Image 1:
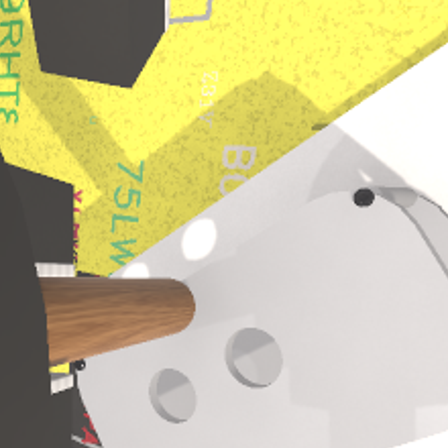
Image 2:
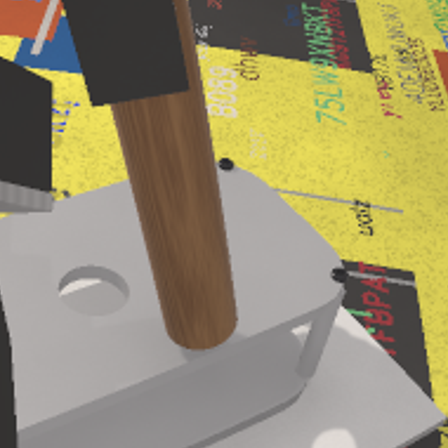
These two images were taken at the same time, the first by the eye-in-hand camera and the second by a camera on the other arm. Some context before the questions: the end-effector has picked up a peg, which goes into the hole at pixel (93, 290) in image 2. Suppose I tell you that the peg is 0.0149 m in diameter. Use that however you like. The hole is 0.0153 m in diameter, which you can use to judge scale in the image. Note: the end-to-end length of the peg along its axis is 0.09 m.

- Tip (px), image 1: (167,306)
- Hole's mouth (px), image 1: (252,357)
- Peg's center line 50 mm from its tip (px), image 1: (93,315)
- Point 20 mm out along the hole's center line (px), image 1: (213,374)
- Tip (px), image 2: (201,319)
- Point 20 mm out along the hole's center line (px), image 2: (101,218)
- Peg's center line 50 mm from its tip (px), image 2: (164,134)
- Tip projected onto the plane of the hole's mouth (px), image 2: (197,337)
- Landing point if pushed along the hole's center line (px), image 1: (177,304)
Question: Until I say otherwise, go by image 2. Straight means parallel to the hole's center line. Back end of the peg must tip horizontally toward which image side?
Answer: Right
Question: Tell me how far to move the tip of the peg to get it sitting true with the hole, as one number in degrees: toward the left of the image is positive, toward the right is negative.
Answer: 15°
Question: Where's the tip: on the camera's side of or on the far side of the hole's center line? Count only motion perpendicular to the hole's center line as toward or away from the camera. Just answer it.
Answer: Camera's side
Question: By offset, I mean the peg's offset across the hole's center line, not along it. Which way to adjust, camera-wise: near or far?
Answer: Far.
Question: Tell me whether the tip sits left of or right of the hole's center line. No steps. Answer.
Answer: Right
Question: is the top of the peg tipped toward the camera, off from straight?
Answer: yes
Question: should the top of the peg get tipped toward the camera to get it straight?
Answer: no
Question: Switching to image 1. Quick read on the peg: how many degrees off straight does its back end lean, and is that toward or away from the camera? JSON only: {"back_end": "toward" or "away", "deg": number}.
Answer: {"back_end": "toward", "deg": 17}
